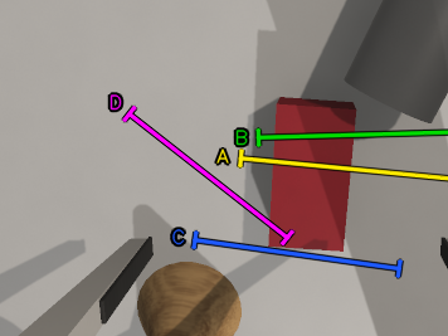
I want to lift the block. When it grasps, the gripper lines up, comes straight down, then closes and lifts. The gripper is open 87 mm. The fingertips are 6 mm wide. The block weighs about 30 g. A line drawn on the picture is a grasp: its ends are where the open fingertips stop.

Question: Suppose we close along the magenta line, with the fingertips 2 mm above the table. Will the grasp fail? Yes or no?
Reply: Yes
